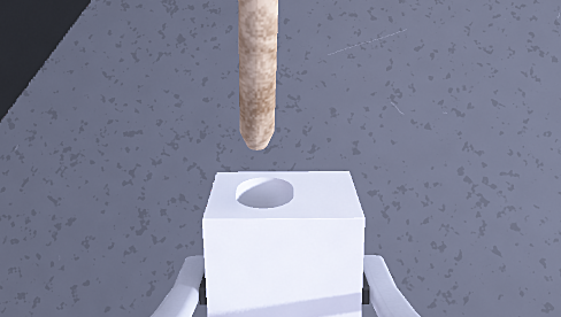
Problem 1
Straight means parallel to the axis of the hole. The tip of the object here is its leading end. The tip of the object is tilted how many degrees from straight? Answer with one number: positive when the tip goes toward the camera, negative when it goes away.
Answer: -15.1°
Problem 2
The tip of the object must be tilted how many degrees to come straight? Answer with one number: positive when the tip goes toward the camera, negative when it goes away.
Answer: +15.1°
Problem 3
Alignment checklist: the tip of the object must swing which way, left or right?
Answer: right
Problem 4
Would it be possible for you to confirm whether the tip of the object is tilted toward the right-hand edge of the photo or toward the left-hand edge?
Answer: It is tilted toward the left-hand edge.
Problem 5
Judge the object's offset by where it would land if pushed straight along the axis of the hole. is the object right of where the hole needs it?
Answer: no
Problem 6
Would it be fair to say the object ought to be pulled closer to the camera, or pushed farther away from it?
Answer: pushed
